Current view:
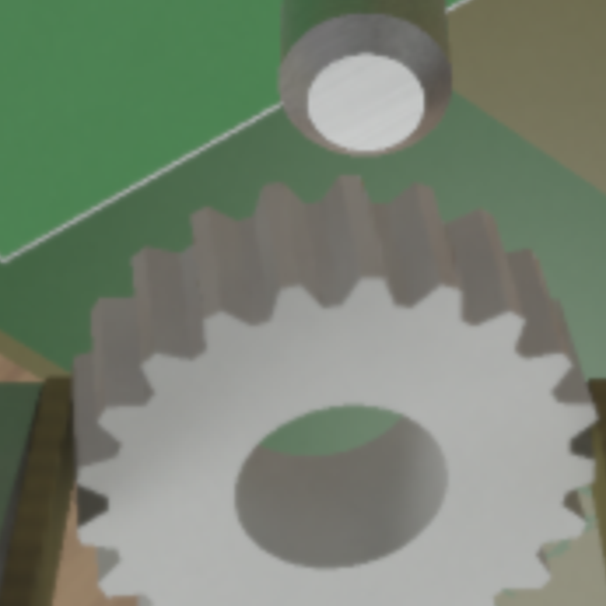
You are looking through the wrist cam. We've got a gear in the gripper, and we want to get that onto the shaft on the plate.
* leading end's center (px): (321, 378)
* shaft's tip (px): (365, 103)
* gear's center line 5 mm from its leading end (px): (332, 439)
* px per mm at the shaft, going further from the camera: 12.0
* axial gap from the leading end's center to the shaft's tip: 24.1 mm
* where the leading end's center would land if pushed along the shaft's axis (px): (321, 129)
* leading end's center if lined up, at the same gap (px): (372, 349)

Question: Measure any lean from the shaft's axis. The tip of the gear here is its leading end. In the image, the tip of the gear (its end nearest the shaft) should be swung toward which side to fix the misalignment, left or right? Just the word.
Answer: right

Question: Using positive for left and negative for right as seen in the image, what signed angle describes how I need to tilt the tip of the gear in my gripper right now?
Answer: -7°

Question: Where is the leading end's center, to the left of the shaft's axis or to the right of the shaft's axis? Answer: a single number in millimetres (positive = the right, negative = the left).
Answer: -3.0

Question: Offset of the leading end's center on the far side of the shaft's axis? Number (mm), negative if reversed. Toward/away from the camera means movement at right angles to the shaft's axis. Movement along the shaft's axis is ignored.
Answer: 2.2

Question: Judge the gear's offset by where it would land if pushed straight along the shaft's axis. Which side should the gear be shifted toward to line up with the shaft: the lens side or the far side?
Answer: the lens side

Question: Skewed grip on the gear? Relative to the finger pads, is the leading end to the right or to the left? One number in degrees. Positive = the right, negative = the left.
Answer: -7
